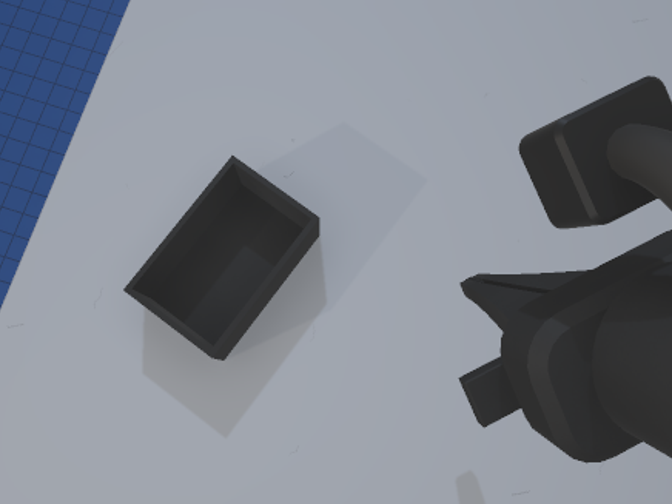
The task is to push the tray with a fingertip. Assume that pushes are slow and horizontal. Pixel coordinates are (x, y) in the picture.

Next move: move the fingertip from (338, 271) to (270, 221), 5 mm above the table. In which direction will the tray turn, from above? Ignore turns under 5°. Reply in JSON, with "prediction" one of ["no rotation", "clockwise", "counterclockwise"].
{"prediction": "counterclockwise"}

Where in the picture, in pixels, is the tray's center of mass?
(229, 262)

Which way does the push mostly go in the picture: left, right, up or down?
left
